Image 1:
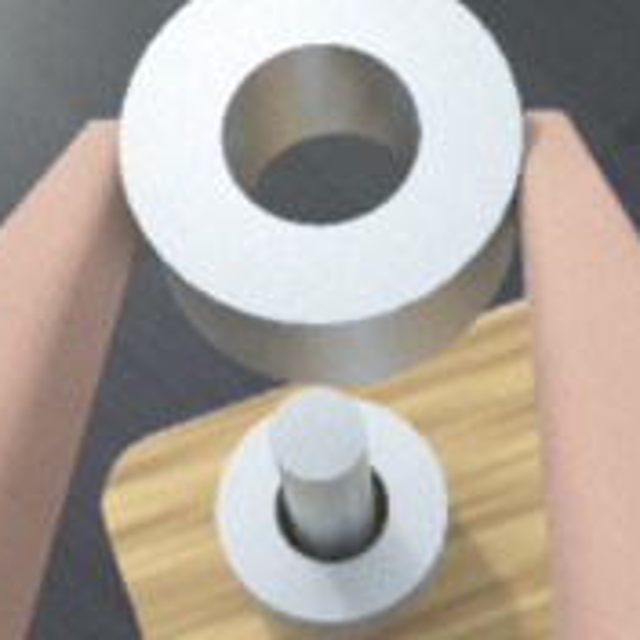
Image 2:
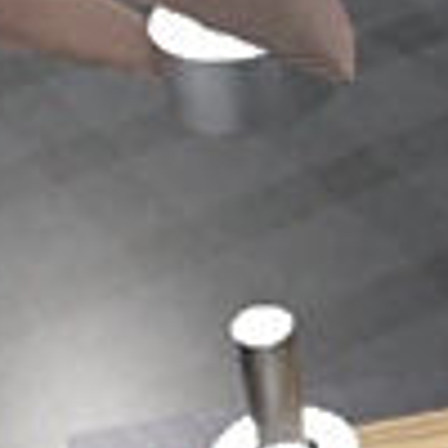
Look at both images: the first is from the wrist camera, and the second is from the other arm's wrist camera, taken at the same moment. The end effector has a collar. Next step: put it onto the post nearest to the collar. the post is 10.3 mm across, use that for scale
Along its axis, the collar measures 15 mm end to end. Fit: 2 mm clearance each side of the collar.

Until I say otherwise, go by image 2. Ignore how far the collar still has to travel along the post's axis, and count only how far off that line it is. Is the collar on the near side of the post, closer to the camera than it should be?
No

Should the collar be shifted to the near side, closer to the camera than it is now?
Yes

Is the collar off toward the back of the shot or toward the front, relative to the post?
Toward the back

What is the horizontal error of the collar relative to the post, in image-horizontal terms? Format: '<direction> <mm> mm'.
right 5.1 mm

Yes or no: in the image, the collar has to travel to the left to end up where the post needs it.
Yes
